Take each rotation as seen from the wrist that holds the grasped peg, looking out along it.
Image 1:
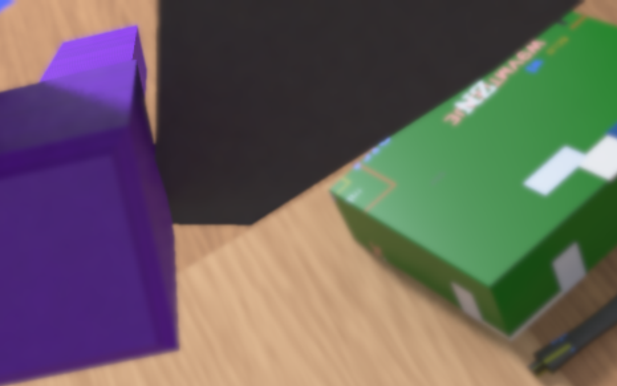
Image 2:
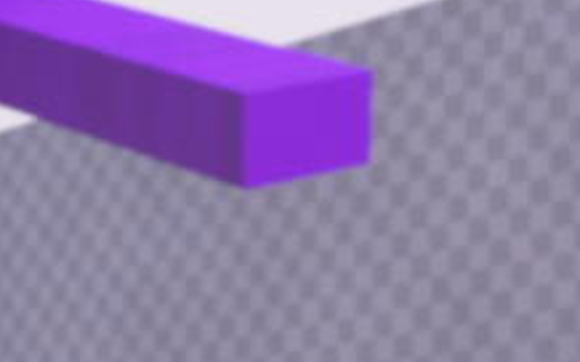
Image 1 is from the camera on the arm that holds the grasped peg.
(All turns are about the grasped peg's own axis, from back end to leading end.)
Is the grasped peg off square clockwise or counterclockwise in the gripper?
Counterclockwise

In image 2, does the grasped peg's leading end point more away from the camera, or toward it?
Toward

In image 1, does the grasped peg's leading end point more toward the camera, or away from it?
Away

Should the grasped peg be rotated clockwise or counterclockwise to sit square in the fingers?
Clockwise
